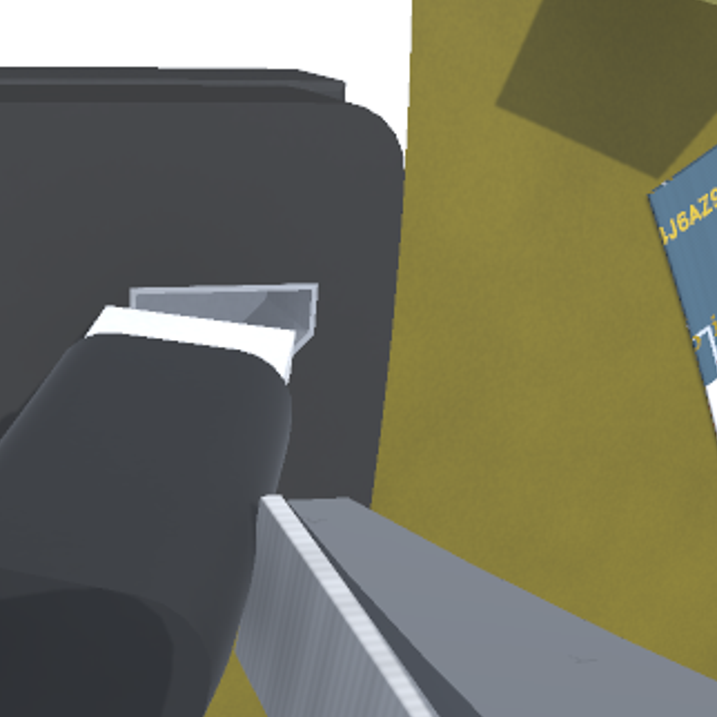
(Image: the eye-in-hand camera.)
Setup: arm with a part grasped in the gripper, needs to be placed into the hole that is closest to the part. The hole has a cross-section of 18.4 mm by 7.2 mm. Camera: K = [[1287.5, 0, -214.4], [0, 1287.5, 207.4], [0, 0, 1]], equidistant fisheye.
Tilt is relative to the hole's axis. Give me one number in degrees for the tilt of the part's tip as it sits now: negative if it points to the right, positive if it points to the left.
-25°

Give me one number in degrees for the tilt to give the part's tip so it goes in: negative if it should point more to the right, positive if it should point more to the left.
+25°

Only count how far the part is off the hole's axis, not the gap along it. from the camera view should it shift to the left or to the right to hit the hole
to the right

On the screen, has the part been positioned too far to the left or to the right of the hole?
It has been positioned too far to the left.

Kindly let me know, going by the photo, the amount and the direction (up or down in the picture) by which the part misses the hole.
Down, 0.8 mm

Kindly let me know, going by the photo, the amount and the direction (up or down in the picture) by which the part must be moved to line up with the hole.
Up, 0.8 mm

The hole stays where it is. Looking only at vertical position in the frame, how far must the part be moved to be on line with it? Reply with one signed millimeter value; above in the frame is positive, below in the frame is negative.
+0.8 mm

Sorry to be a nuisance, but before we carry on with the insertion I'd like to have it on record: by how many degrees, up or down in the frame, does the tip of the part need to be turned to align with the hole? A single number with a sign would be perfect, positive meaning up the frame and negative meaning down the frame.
-5°
